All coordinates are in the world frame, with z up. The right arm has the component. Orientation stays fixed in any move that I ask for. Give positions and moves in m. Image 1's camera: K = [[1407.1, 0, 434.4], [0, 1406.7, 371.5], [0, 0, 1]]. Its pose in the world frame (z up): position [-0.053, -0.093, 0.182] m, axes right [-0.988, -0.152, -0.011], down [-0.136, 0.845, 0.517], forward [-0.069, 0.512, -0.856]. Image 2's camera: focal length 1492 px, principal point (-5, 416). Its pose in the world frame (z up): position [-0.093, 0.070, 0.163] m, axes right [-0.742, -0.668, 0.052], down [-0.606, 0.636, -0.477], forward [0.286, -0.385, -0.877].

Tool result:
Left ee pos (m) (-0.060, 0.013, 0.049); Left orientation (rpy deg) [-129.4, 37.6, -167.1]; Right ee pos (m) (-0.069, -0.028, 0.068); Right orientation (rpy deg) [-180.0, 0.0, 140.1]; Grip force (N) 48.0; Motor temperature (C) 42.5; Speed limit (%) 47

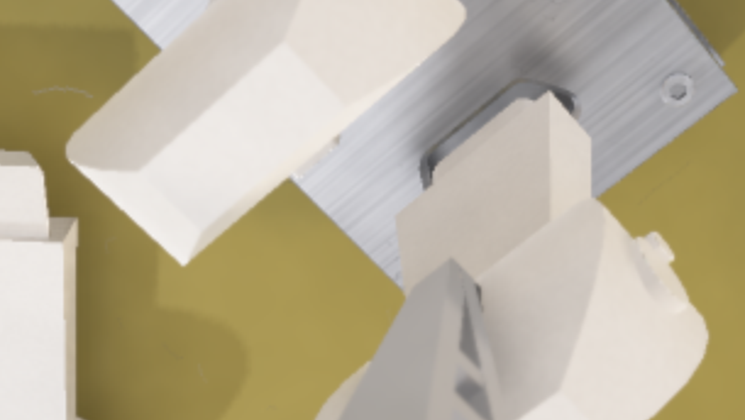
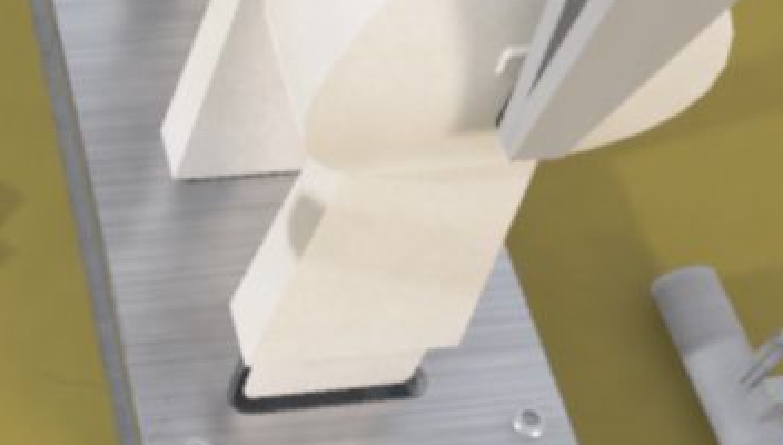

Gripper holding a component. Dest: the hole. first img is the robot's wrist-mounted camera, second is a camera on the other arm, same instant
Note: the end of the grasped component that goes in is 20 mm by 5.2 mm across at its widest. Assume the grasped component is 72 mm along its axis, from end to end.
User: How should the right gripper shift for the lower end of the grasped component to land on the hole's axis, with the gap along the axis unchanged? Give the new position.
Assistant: (-0.069, -0.028, 0.068)
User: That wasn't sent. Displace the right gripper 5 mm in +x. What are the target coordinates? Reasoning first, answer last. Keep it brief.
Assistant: Now at (-0.069, -0.028, 0.068)
Move by (0.005, 0.000, 0.000)
x: -0.069 + 0.005 = -0.064
y: -0.028 + 0.000 = -0.028
z: 0.068 + 0.000 = 0.068
=> (-0.064, -0.028, 0.068)
